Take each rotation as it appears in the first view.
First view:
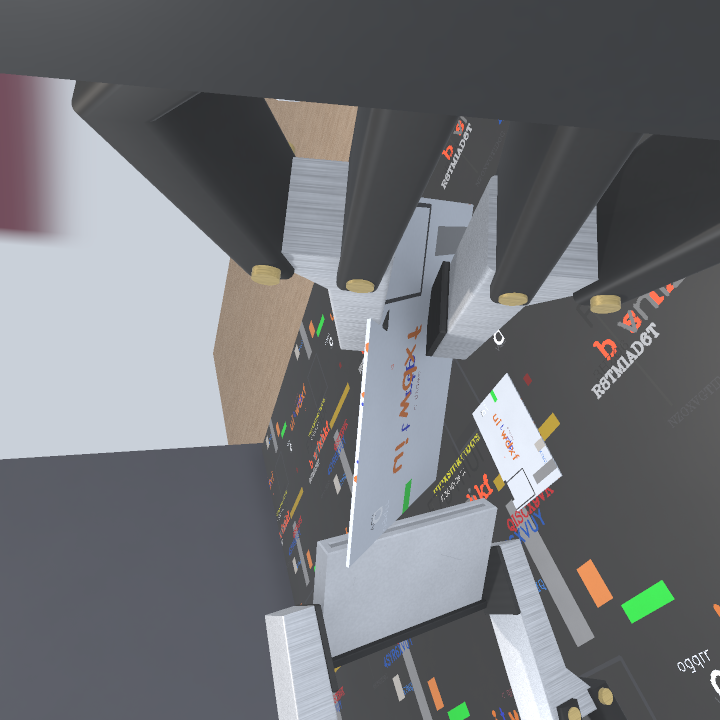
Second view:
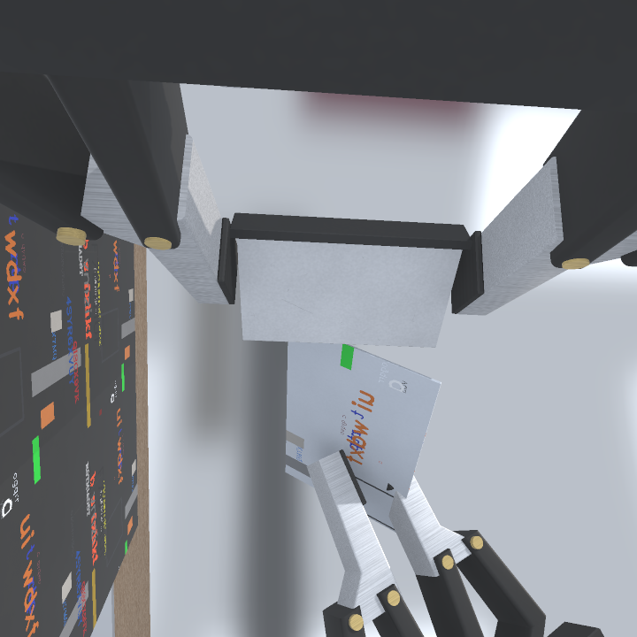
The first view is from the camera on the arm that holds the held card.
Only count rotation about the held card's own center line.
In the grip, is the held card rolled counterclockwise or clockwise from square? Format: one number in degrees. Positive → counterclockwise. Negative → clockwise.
-29.6
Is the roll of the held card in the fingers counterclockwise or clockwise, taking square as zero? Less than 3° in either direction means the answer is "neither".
Clockwise
